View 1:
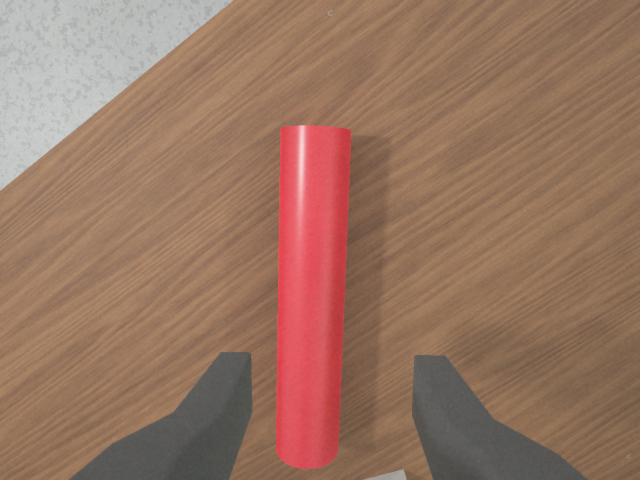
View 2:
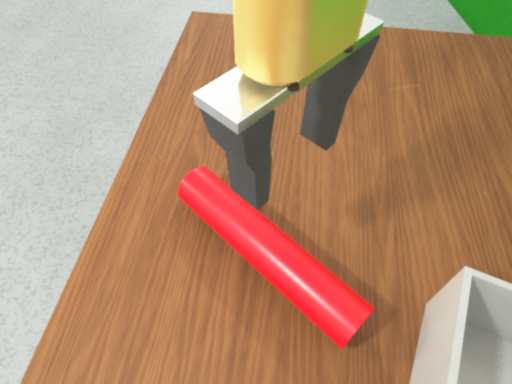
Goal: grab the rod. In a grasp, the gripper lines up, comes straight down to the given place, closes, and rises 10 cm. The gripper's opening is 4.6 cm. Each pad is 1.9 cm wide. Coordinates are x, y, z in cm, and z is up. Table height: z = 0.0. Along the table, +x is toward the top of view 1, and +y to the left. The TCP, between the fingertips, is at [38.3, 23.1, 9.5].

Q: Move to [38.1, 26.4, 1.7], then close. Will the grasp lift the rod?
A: No
